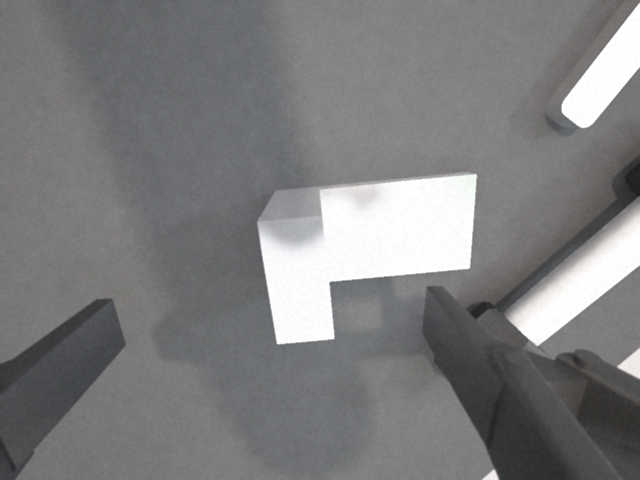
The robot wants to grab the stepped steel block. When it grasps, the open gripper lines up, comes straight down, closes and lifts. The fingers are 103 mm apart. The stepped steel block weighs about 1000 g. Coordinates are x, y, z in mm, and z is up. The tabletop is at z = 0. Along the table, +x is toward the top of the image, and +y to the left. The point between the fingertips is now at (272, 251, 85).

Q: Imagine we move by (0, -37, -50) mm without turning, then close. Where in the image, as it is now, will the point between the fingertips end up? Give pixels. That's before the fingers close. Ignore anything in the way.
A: (360, 258)

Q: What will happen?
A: It's held firmly, and lifts cleanly.

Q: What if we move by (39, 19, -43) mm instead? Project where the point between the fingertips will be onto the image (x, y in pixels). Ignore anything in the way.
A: (236, 181)

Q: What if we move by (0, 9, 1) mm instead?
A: (247, 318)

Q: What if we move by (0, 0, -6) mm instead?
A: (275, 306)

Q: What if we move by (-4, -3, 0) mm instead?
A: (282, 327)
